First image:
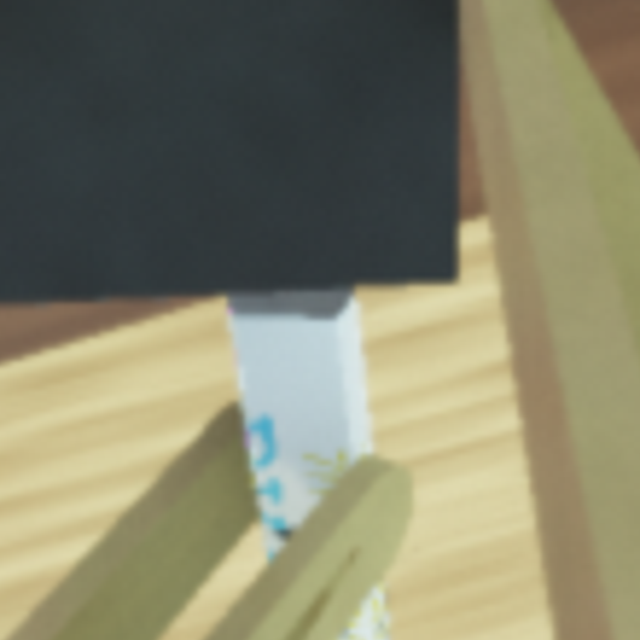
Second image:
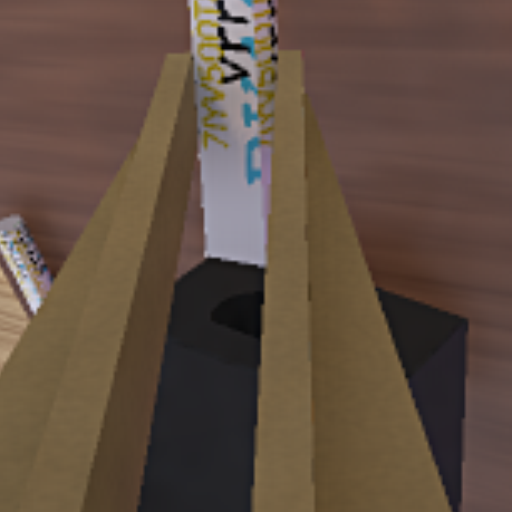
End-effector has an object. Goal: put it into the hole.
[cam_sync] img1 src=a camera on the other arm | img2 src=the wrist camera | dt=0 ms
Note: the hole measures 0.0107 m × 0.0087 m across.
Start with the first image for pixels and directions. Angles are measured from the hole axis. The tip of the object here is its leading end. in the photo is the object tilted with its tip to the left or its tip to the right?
left
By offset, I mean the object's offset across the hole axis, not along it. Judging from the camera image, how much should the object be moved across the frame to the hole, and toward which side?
1.7 mm toward the left
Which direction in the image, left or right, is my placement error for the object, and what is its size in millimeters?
Right, 1.7 mm
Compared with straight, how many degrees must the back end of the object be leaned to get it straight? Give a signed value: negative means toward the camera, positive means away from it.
-3°
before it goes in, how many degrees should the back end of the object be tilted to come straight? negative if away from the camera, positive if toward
+3°
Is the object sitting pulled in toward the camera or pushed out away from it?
Pushed out away from the camera, 1.1 mm.
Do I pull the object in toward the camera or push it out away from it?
Pull it in toward the camera, 1.1 mm.
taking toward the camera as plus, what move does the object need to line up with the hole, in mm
+1.1 mm
